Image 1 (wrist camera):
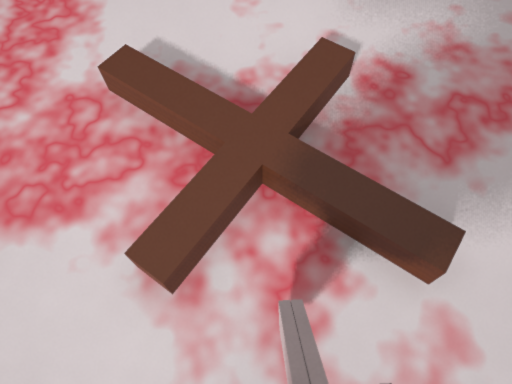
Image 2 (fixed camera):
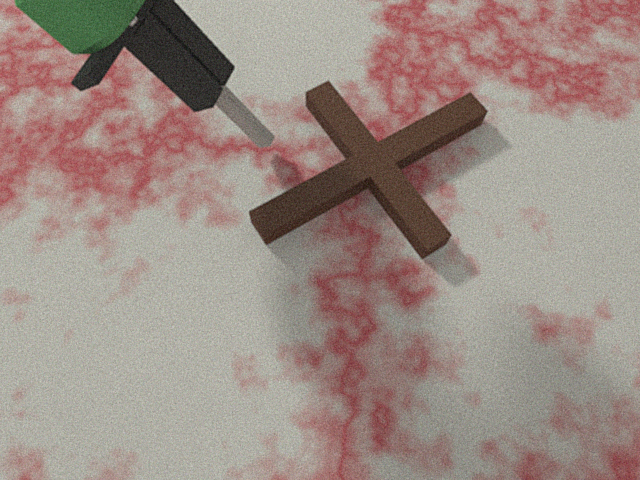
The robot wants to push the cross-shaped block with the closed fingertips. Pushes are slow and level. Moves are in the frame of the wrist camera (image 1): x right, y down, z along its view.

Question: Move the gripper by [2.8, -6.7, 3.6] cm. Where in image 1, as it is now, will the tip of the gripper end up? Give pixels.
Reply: [349, 121]

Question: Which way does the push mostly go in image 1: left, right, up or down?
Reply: up

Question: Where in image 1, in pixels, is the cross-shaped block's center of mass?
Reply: [257, 148]

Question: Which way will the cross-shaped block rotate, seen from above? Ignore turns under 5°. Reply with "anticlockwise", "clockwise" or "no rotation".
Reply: anticlockwise

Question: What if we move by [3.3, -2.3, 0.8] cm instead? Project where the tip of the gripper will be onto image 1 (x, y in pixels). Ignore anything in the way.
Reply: [385, 236]
